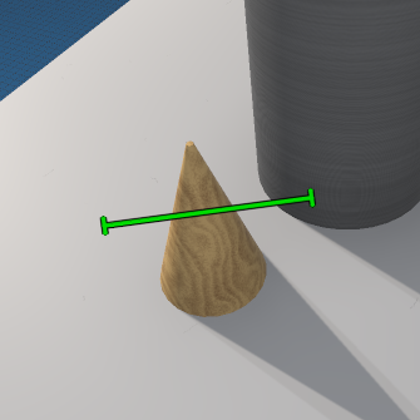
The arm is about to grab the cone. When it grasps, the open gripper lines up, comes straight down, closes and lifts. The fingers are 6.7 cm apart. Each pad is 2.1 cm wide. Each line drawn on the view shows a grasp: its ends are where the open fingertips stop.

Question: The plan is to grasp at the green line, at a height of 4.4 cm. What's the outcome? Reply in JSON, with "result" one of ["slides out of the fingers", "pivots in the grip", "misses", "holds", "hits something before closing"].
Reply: {"result": "holds"}
